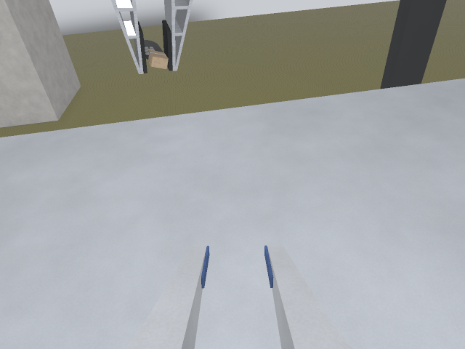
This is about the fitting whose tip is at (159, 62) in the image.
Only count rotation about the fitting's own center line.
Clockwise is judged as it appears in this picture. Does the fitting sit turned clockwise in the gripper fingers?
yes

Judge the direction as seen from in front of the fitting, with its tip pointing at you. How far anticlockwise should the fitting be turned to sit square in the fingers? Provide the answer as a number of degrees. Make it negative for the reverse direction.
14

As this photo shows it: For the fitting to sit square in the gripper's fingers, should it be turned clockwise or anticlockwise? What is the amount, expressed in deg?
anticlockwise, 14°

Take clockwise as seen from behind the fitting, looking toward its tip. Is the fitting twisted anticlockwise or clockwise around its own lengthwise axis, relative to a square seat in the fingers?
anticlockwise
